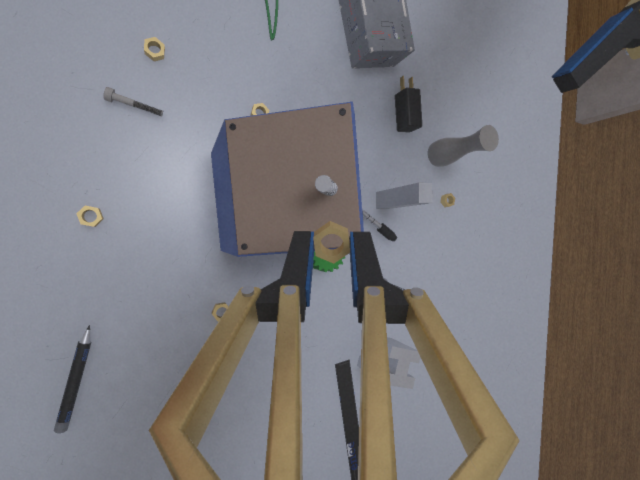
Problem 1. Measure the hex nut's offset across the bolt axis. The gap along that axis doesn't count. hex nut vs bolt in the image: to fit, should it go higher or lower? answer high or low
high
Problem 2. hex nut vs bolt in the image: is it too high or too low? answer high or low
low
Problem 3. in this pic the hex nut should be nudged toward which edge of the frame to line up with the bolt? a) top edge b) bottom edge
a
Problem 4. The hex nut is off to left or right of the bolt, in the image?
Right
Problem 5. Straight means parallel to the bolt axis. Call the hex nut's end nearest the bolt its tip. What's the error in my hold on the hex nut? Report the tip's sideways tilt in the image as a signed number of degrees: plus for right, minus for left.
-6°
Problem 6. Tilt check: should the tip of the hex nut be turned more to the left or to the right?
right
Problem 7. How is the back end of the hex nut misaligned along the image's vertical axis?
Tilted down
